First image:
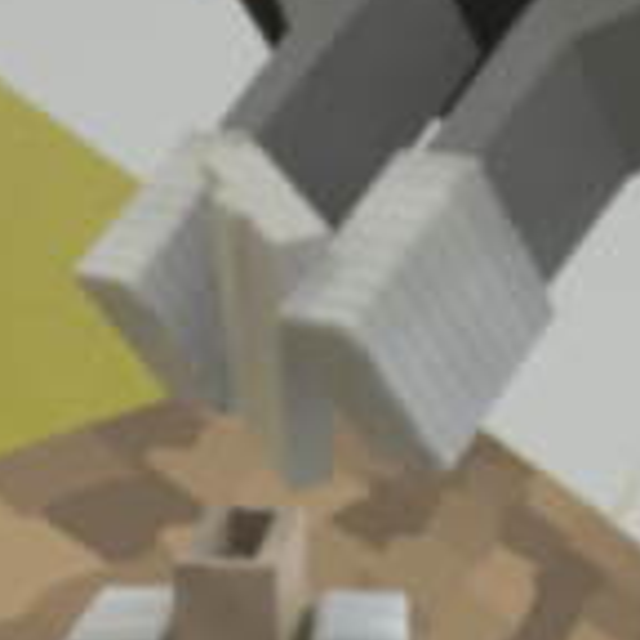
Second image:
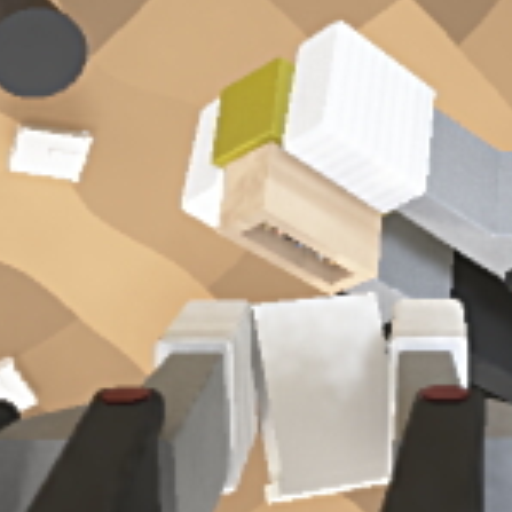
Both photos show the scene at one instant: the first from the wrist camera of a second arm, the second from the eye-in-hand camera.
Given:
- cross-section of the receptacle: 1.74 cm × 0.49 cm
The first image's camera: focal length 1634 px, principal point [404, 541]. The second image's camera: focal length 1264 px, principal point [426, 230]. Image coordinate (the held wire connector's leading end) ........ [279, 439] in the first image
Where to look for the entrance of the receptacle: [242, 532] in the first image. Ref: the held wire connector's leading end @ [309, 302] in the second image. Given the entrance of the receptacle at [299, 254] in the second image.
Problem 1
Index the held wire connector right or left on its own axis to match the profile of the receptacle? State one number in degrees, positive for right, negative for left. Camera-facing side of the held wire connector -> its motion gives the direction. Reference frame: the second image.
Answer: 25.5
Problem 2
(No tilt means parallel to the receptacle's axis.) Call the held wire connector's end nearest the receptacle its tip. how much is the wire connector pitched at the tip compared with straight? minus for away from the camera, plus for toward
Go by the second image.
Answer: +15.1°
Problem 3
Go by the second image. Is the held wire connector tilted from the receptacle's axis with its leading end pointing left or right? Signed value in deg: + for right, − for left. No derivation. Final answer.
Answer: -15.4
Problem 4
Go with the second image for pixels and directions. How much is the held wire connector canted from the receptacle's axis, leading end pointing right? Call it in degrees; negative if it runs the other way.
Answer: -15.4
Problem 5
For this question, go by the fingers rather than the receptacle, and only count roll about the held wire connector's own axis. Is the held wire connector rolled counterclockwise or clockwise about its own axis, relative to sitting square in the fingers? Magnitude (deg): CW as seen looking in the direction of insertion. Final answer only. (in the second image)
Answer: Clockwise, 25.2 deg
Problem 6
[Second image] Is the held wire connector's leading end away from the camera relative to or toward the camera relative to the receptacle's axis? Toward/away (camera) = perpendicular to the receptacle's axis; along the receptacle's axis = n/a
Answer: Toward
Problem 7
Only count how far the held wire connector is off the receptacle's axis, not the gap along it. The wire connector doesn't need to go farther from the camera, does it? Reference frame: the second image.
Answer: Yes, it does.
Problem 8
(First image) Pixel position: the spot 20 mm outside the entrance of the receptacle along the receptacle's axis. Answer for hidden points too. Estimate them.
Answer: [239, 315]
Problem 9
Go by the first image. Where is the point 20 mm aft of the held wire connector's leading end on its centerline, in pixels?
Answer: [266, 239]
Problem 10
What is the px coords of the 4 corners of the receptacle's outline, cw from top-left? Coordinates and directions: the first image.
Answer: [229, 508], [279, 509], [256, 559], [200, 557]
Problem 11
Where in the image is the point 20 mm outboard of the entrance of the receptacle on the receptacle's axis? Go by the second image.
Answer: [285, 389]
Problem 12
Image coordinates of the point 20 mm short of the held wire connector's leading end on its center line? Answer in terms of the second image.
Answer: [337, 454]
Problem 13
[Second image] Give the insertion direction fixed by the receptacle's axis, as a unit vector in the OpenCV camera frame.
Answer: [0.03, -0.85, 0.53]
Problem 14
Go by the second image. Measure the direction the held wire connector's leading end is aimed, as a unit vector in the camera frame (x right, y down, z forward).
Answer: [-0.20, -0.95, 0.26]
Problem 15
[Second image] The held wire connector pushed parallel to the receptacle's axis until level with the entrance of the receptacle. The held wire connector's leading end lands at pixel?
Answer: [314, 244]
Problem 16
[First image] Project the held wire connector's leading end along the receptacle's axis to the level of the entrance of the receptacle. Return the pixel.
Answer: [280, 532]
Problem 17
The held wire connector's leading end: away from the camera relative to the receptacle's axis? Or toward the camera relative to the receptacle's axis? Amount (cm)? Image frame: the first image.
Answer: 0.00 cm
